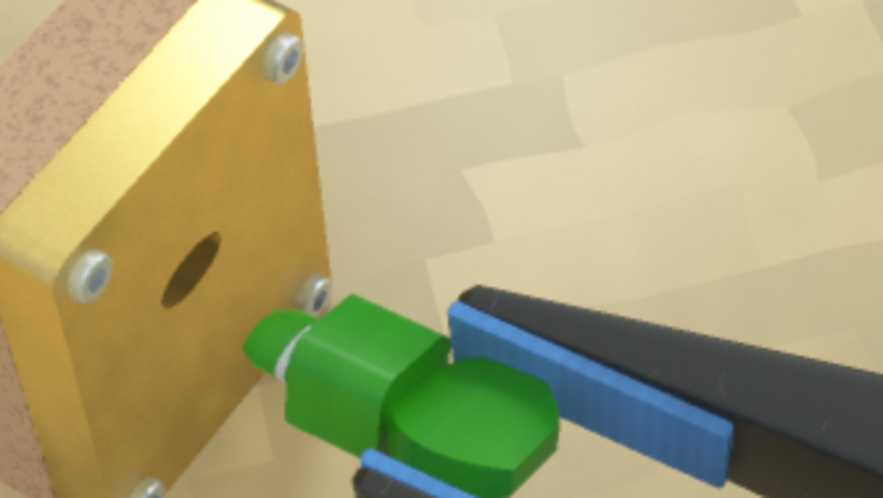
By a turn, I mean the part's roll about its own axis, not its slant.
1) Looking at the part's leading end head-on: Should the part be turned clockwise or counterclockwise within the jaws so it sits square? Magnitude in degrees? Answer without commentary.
Clockwise, 26°
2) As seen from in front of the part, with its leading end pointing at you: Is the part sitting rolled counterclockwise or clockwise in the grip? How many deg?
Counterclockwise, 26°
